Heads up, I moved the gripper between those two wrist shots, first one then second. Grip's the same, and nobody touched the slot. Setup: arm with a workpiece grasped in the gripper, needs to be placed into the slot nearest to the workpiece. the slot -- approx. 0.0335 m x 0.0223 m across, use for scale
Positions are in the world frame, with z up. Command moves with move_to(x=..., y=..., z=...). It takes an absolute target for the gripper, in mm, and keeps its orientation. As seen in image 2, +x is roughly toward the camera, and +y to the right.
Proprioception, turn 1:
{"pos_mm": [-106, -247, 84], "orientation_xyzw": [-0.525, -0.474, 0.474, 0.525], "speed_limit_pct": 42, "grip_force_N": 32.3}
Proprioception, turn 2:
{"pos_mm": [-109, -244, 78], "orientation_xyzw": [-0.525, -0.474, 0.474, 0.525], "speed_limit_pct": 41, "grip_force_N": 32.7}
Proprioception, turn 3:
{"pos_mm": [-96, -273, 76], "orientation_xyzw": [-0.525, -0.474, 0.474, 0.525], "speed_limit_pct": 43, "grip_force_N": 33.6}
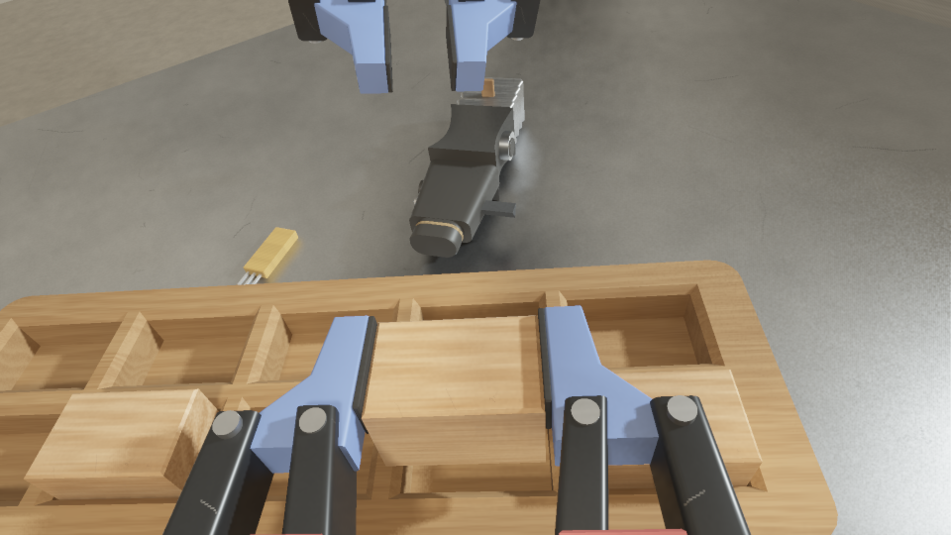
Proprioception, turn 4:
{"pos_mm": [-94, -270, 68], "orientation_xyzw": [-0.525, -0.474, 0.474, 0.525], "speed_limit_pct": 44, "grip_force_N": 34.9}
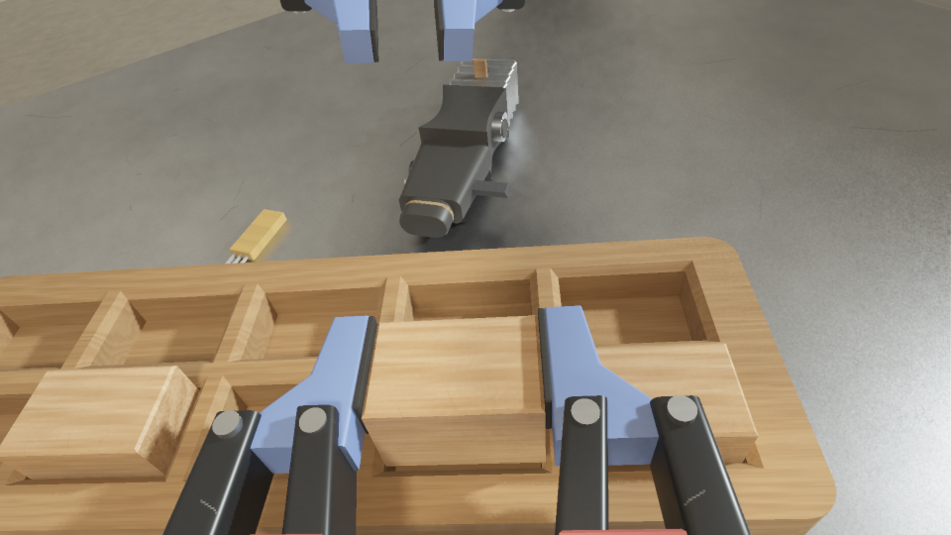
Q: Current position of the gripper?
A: [-94, -270, 68]
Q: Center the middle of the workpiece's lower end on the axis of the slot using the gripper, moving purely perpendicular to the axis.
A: move_to(x=-96, y=-271, z=68)
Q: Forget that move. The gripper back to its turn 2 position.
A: move_to(x=-109, y=-244, z=78)
